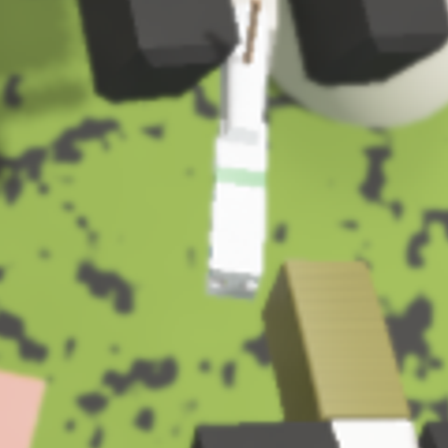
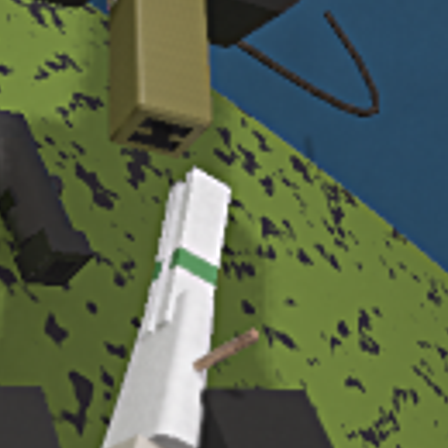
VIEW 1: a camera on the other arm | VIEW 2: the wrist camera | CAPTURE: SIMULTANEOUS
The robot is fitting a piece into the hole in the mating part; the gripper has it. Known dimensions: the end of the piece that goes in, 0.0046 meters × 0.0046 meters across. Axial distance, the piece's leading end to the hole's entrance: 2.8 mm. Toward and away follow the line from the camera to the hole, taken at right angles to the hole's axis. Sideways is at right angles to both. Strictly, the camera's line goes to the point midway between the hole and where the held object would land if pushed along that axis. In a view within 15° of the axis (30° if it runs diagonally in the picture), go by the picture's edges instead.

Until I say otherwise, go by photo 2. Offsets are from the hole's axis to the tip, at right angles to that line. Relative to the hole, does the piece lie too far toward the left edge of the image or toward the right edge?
It lies too far toward the right edge.
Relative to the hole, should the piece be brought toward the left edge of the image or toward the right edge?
It should be brought toward the left edge.
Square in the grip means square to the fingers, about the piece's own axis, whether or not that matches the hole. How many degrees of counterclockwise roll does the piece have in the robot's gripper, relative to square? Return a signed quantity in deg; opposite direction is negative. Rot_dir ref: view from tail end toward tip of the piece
-9
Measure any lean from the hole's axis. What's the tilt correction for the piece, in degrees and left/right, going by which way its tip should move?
9° left
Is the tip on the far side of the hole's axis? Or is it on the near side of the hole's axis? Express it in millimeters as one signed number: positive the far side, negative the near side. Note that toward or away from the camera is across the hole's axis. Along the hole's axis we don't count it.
5.8
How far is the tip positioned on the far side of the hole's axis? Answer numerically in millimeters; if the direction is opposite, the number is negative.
5.8
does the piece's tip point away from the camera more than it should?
yes
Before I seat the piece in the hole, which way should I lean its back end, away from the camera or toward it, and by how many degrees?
Away from the camera, by 10 degrees.
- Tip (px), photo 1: (233, 284)
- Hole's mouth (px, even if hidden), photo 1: (312, 286)
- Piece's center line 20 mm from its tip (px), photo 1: (241, 122)
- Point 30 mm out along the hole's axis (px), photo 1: (245, 61)
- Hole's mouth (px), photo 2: (160, 134)
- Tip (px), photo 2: (200, 186)
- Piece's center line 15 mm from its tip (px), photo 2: (177, 310)
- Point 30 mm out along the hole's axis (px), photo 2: (153, 428)
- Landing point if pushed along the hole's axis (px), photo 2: (200, 162)
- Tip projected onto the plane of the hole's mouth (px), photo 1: (238, 309)
